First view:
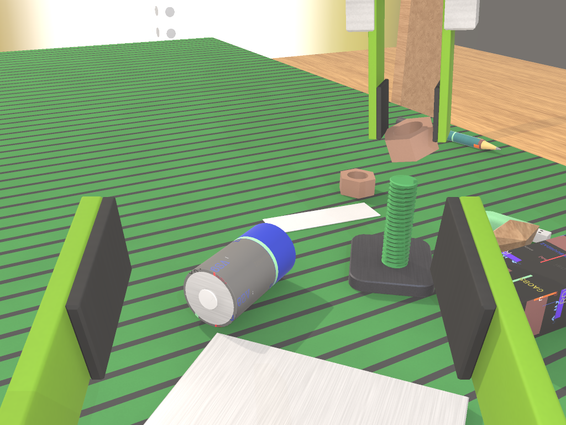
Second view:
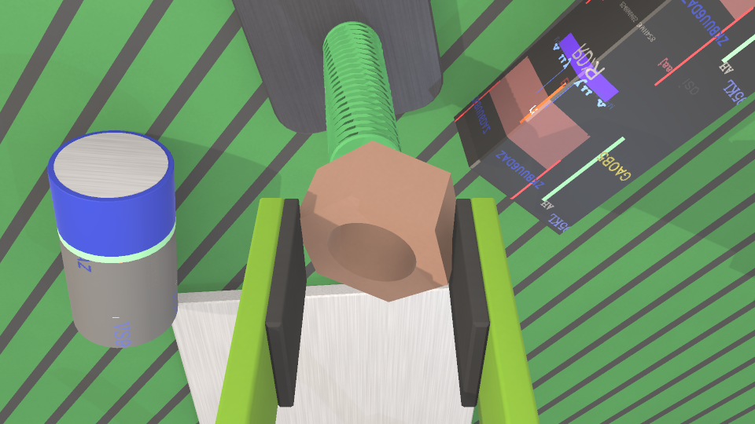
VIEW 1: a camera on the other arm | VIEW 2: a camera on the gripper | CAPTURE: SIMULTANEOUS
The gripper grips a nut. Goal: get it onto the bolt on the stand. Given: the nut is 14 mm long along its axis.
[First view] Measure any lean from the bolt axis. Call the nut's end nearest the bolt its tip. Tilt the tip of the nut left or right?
Left

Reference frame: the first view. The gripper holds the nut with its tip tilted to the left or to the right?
The tip is tilted to the right.

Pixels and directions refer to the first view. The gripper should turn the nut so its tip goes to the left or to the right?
So the tip goes to the left.

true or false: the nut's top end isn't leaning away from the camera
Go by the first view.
true

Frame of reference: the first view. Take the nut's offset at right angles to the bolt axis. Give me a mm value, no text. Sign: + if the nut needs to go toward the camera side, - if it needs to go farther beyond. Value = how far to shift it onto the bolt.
3.8

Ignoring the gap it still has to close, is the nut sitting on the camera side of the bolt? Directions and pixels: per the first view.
No

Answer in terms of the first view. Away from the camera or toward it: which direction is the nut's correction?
Toward the camera.

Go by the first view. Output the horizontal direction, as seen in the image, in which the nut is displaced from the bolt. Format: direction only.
right

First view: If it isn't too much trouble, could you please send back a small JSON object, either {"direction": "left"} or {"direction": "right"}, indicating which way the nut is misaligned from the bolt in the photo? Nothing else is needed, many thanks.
{"direction": "right"}
